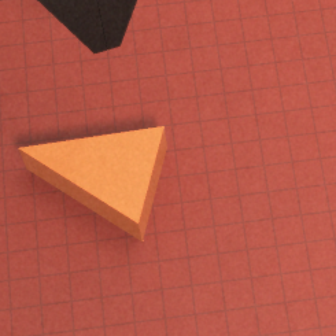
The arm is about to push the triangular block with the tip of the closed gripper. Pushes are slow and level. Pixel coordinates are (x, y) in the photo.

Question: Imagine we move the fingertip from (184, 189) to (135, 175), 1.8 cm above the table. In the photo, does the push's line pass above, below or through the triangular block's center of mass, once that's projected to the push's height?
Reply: Through it

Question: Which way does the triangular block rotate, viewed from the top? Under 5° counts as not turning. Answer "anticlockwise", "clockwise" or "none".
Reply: none
